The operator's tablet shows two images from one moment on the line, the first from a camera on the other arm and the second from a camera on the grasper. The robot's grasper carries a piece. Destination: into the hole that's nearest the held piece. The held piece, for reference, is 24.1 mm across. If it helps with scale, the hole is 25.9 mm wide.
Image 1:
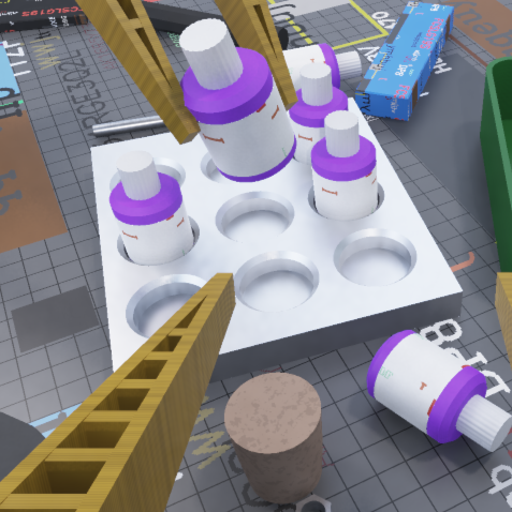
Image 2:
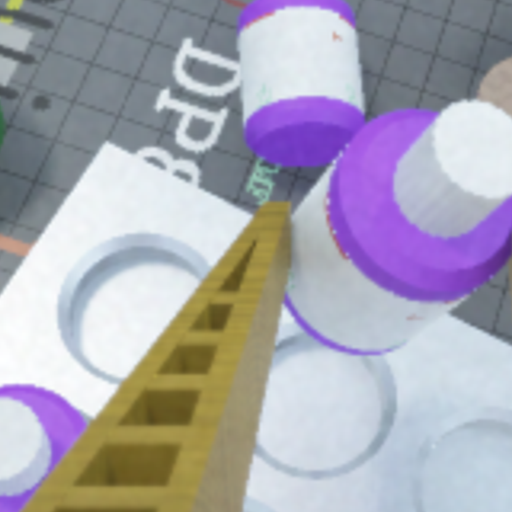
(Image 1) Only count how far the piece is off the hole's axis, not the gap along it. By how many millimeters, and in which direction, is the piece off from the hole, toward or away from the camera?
2.9 mm toward the camera
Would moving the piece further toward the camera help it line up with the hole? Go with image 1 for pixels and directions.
No
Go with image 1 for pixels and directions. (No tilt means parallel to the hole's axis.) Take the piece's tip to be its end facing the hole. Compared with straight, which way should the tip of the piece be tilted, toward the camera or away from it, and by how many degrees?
Toward the camera, 8°
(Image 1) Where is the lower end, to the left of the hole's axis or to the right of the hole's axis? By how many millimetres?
Right, 0.8 mm
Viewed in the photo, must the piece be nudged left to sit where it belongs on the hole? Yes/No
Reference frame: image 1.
Yes
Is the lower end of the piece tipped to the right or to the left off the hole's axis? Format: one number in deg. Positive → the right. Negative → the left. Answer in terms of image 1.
11
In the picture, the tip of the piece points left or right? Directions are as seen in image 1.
right
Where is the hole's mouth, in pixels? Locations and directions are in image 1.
[276, 280]
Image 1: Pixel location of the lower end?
[258, 155]
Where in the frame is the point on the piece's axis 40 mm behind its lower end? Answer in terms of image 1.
[206, 43]
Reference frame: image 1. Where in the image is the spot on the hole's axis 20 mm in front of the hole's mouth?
[269, 237]
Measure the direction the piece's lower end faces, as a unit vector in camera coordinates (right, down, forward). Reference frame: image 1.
[0.17, 0.54, 0.82]
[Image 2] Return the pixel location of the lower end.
[352, 277]
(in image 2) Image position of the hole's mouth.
[316, 396]
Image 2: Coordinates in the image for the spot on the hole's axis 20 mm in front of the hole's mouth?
[325, 366]
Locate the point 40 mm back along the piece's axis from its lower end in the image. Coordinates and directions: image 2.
[472, 158]
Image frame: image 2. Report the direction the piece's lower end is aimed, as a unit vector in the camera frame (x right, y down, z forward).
[-0.40, 0.38, 0.83]
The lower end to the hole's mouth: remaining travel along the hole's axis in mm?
54.7 mm
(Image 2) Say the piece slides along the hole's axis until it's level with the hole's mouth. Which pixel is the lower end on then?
[321, 381]
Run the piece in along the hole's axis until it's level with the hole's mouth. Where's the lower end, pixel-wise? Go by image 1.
[279, 285]
